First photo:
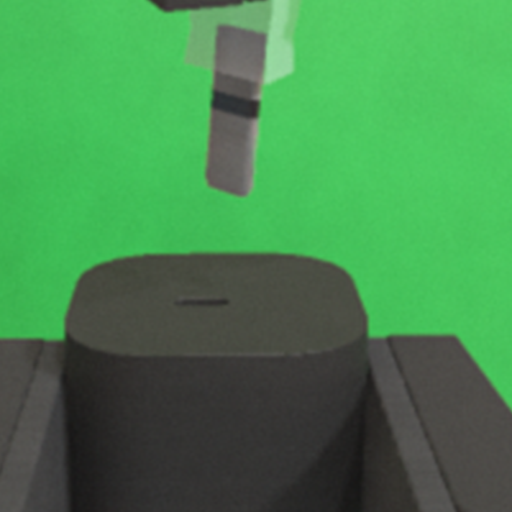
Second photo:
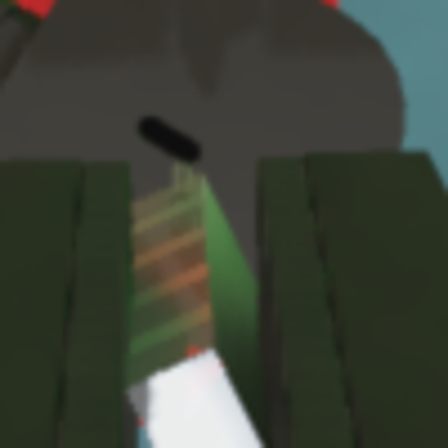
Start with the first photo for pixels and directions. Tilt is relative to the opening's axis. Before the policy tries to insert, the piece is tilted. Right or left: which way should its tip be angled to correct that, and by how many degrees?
Right, 5 degrees
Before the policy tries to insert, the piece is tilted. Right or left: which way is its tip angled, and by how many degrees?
Left, 5 degrees
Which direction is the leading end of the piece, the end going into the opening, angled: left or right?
left
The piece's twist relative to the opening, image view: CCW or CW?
CW
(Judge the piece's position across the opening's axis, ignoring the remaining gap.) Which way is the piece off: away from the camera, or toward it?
toward
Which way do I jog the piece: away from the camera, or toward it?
away
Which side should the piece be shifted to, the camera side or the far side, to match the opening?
The far side, 1 mm.
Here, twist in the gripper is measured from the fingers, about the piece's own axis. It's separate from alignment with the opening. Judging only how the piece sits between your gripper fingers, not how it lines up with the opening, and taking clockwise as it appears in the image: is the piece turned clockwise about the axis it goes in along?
No
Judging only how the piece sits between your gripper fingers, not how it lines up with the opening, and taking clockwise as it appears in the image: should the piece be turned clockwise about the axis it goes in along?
Yes
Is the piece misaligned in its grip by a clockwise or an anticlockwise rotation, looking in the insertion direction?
Anticlockwise
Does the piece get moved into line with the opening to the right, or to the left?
left
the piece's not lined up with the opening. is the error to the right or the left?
to the right
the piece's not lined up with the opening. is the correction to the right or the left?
to the left
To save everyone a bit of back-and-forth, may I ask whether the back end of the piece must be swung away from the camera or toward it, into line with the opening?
Away
